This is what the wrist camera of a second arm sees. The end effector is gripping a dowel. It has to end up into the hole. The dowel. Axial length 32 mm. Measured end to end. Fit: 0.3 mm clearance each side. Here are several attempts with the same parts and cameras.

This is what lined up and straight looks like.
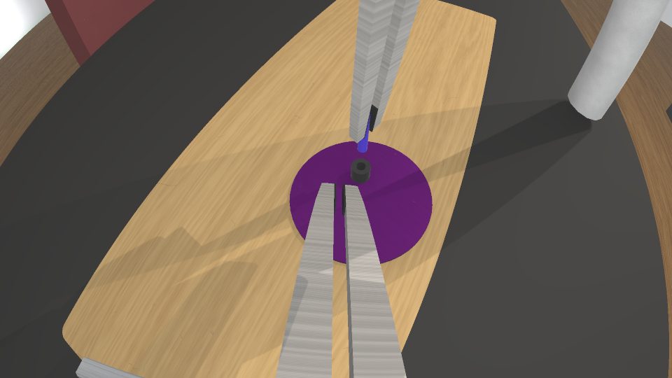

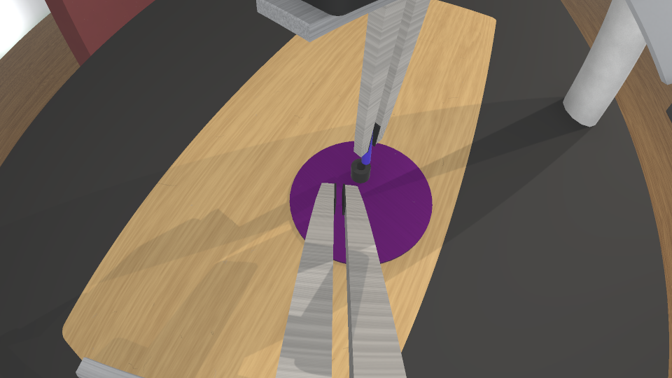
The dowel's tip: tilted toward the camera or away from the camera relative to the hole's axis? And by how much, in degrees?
1 degree away
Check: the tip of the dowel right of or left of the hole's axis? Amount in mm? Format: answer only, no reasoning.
3.2 mm right
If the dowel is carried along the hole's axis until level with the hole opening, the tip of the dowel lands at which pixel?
[365, 161]
